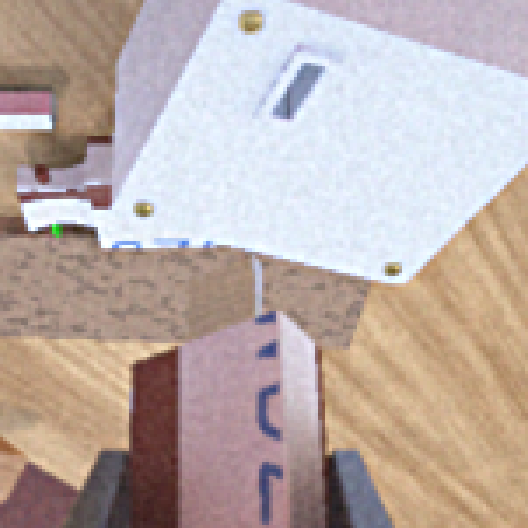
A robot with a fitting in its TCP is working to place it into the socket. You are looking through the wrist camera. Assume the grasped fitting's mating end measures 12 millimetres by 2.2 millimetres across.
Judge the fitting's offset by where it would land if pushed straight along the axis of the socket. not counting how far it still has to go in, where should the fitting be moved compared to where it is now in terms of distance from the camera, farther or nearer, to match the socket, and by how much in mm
farther, 1.9 mm
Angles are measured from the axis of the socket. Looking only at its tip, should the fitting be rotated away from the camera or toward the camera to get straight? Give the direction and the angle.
Toward the camera, 3°
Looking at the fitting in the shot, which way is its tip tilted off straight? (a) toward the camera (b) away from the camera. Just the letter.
b
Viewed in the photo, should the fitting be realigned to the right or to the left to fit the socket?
Right
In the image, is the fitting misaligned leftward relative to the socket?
Yes
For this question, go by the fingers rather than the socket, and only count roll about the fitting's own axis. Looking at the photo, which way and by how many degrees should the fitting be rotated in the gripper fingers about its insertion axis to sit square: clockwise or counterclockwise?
clockwise, 32°
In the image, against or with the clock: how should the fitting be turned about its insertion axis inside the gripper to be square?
with the clock
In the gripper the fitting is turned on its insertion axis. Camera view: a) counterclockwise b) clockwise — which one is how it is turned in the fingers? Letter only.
a
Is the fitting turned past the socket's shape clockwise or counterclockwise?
clockwise
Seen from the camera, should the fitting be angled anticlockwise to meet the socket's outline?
Yes
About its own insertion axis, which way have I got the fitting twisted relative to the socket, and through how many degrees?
Clockwise, through 36 degrees.
